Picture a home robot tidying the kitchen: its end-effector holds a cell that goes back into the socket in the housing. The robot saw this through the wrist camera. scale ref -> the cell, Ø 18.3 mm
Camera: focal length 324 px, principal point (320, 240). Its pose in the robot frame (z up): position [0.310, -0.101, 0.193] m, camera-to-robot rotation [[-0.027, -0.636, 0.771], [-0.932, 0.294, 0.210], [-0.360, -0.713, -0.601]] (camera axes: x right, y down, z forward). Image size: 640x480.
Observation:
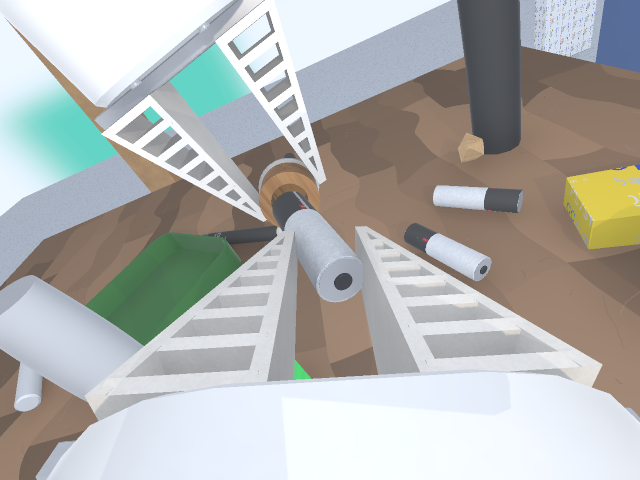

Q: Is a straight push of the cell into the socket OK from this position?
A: No. Swing the cell's back end 14.0 deg to the left, pivoting on its leading end. Then slide it straight in.
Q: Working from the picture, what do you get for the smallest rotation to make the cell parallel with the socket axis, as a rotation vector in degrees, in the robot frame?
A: [-3, 6, -12]
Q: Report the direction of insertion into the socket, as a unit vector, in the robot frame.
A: [0.98, 0.15, -0.16]
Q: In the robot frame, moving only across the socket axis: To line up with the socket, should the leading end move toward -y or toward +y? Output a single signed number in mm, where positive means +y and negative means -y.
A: -0.1
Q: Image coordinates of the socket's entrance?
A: (290, 201)
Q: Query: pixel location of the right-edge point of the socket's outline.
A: (308, 200)
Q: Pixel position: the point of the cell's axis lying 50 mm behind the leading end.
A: (326, 258)
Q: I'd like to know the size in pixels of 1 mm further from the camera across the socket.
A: 1.8
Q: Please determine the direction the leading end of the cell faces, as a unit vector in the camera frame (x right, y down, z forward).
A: [-0.34, -0.45, 0.83]
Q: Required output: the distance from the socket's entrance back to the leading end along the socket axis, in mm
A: 8.6 mm
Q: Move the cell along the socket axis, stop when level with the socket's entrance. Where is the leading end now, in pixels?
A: (290, 202)
